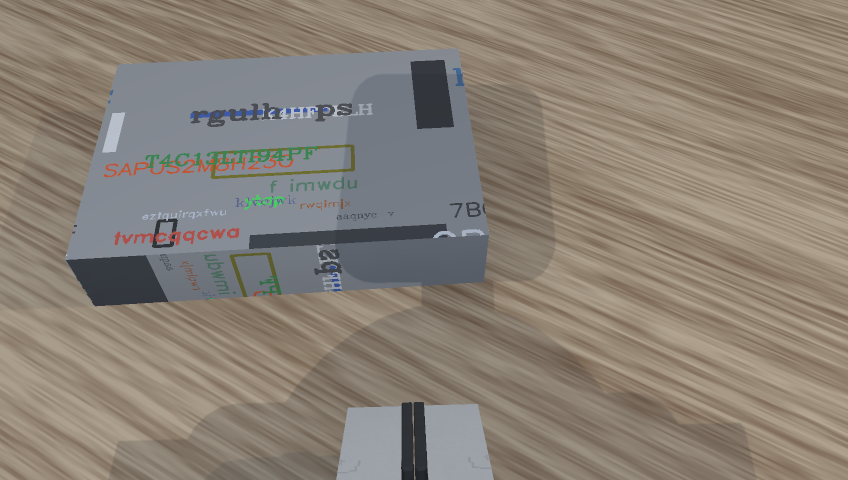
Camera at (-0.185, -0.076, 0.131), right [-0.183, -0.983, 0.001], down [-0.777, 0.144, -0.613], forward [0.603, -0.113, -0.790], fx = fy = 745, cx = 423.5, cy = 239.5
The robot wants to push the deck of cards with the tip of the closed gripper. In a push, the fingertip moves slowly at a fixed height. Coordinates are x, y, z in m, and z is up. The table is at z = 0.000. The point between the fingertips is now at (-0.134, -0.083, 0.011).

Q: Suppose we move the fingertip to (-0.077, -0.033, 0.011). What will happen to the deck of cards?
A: It slides, and turns clockwise by about 20° (seen from above).

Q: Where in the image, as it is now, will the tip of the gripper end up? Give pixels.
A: (128, 217)

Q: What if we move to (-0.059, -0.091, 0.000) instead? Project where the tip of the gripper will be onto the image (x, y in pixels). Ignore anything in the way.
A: (392, 156)

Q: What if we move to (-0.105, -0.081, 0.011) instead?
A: (374, 291)

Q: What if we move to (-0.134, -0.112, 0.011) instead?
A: (575, 404)

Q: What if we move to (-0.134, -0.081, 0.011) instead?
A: (401, 435)

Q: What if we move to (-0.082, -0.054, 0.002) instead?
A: (239, 246)
